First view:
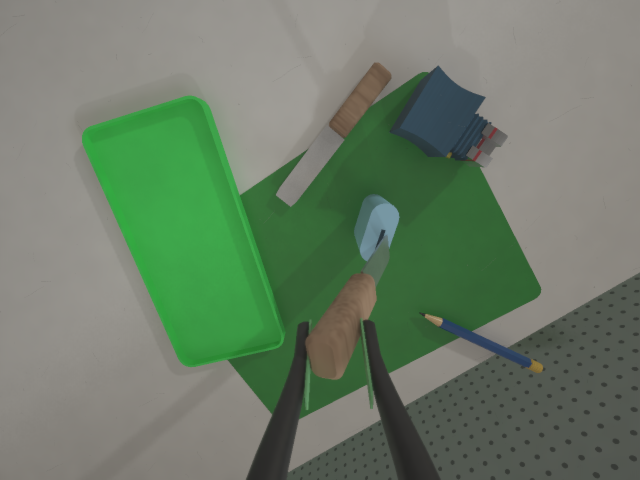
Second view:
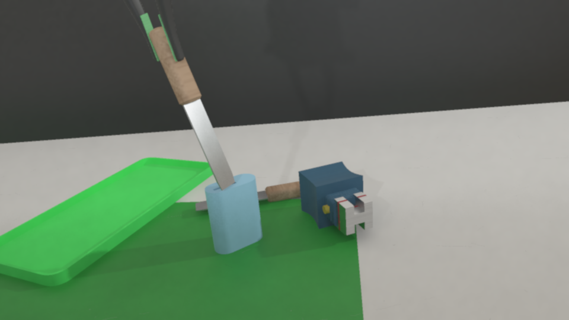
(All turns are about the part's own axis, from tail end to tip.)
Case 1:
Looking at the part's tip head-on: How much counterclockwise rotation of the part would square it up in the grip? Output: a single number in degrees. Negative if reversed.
6
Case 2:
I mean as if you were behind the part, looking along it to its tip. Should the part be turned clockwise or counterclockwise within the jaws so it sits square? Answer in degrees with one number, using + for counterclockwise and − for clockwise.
-6
